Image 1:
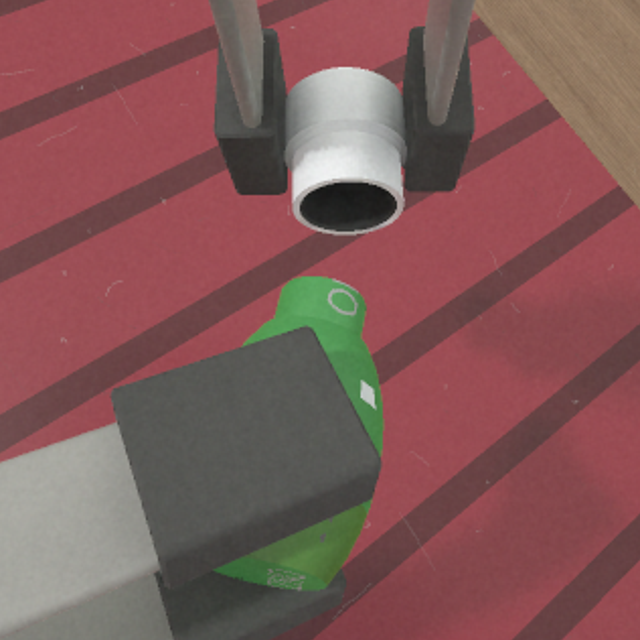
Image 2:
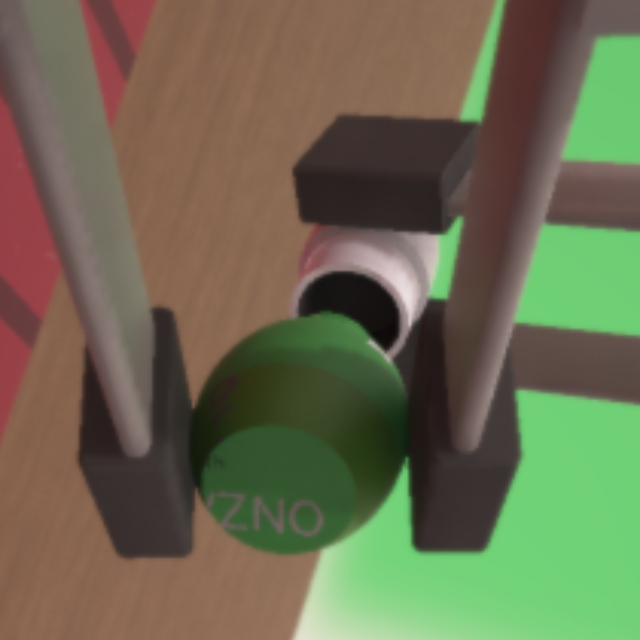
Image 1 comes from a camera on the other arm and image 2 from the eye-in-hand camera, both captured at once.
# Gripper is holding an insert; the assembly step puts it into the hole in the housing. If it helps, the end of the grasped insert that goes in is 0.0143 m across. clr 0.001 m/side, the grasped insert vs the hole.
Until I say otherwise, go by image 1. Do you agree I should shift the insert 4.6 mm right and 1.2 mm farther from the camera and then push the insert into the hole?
Not yet. Tilt the insert's tail end 12 degrees right and 6 degrees farther from the camera, pivoting on its tip. Then make that move, and slide it straight in.

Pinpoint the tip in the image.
(324, 298)

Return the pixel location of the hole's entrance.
(348, 208)

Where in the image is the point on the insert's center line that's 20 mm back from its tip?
(298, 413)

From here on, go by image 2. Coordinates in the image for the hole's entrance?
(349, 318)

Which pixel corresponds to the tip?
(329, 357)

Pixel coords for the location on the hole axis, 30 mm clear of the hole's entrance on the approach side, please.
(306, 431)

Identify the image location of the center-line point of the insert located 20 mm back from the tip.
(308, 413)

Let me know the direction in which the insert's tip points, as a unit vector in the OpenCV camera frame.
[0.14, -0.57, 0.81]

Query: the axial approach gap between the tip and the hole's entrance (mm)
17.8

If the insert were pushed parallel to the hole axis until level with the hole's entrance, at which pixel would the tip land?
(353, 293)

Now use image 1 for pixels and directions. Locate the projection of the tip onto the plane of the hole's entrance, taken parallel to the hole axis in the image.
(322, 205)

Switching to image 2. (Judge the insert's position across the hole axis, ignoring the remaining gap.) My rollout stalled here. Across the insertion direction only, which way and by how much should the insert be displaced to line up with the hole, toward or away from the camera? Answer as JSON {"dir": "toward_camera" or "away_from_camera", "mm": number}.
{"dir": "away_from_camera", "mm": 4.7}

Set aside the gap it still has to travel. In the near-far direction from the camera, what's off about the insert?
It's too near the camera.
